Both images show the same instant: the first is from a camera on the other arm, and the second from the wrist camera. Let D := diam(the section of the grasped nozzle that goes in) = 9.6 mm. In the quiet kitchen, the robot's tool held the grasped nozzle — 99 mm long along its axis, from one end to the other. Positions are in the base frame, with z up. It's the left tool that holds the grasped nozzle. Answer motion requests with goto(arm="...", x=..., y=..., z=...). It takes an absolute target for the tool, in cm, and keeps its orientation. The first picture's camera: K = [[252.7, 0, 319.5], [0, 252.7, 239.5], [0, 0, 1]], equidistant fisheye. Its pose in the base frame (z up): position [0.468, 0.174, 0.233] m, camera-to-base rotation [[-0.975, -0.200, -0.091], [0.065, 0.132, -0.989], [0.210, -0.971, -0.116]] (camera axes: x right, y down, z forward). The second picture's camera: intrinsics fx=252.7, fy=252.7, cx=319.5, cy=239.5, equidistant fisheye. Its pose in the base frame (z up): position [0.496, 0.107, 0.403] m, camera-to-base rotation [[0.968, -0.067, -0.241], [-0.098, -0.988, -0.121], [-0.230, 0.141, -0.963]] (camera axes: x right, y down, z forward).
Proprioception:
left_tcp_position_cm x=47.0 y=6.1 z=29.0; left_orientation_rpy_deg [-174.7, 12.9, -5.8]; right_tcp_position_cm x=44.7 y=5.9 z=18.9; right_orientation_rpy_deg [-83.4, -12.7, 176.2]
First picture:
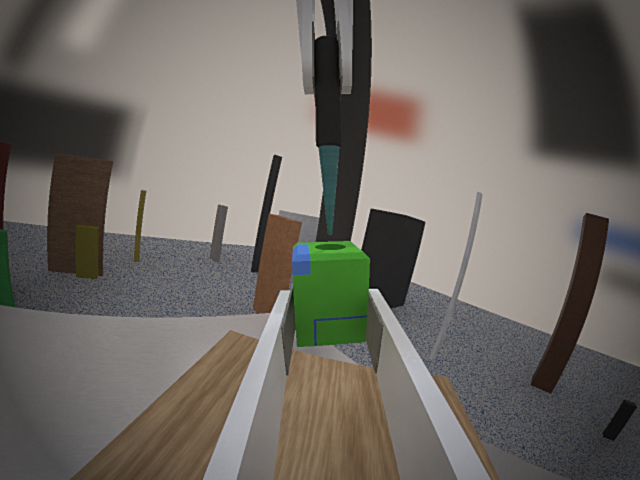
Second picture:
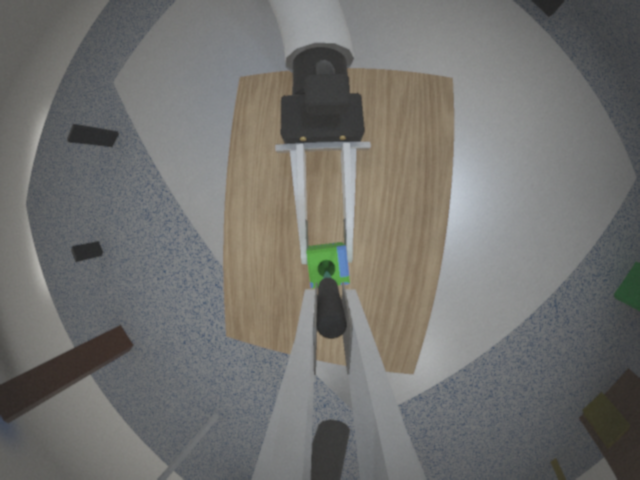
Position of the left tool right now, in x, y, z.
x=47.0 y=6.1 z=29.0
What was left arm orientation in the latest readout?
[-174.7, 12.9, -5.8]
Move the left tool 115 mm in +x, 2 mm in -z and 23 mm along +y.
goto(arm="left", x=58.5, y=8.4, z=28.8)
